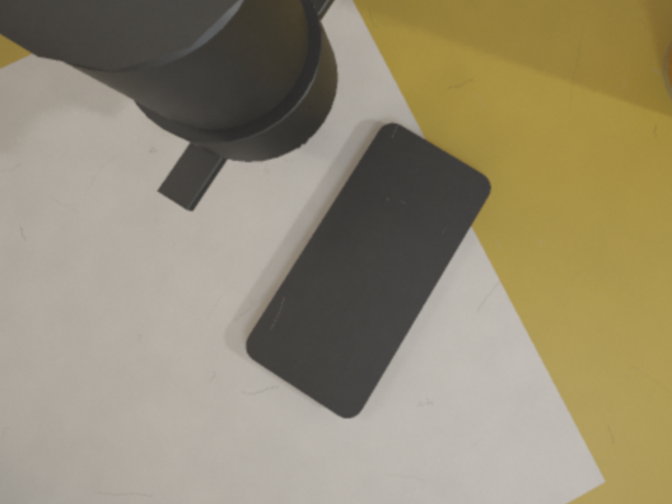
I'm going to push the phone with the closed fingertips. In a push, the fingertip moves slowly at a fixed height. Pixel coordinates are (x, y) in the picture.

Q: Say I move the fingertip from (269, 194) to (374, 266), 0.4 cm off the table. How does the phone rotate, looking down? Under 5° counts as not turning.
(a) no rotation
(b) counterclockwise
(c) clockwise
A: a
